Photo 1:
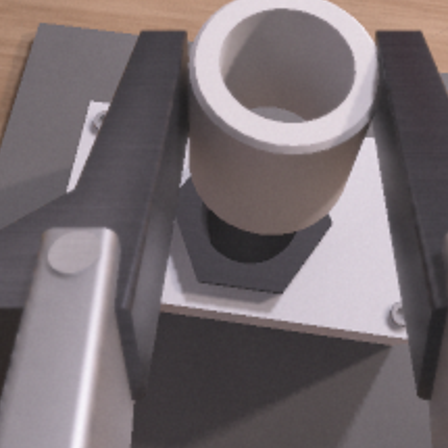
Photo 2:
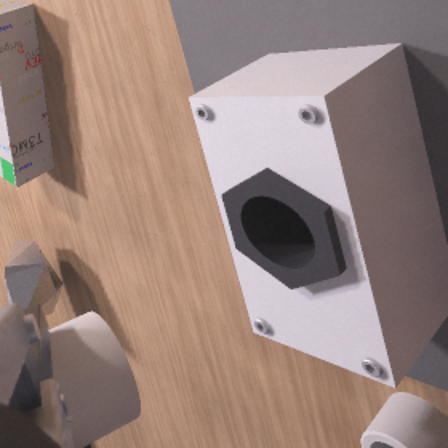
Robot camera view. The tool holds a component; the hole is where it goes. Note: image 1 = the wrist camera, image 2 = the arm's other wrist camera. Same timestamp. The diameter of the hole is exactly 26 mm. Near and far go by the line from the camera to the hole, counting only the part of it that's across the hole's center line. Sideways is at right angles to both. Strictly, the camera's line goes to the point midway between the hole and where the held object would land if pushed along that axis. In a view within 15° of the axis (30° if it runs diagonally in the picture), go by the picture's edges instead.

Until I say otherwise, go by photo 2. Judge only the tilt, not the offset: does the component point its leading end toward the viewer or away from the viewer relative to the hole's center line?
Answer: Toward
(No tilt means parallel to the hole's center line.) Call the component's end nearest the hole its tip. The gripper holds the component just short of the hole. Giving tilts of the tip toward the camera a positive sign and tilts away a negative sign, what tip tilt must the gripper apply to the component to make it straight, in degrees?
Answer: -7°
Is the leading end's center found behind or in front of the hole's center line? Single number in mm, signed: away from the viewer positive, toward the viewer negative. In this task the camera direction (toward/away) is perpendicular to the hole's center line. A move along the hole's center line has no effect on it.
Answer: -8.7
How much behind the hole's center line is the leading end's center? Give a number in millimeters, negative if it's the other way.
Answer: -8.7
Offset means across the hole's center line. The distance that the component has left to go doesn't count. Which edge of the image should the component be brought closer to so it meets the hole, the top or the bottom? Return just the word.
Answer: bottom
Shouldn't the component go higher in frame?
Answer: No
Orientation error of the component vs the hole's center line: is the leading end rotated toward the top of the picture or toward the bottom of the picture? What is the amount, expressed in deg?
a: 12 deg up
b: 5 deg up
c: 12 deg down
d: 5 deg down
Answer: c
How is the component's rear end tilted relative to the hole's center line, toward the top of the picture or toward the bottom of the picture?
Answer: Up
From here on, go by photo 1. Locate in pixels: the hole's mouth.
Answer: (250, 211)
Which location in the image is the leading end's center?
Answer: (269, 156)
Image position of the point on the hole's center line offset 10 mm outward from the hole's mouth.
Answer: (249, 203)
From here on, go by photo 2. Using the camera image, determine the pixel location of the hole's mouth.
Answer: (275, 232)
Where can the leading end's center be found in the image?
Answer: (111, 363)
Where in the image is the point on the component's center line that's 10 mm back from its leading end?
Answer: (76, 380)
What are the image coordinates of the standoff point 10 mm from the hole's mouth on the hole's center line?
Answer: (258, 246)
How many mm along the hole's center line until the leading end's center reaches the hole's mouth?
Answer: 80.6 mm
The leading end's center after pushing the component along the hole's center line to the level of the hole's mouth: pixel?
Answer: (286, 216)
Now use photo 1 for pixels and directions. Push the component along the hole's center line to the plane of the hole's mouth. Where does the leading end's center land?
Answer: (274, 236)
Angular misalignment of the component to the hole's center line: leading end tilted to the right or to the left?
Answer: Left
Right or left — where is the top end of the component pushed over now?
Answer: It is pushed over to the right.
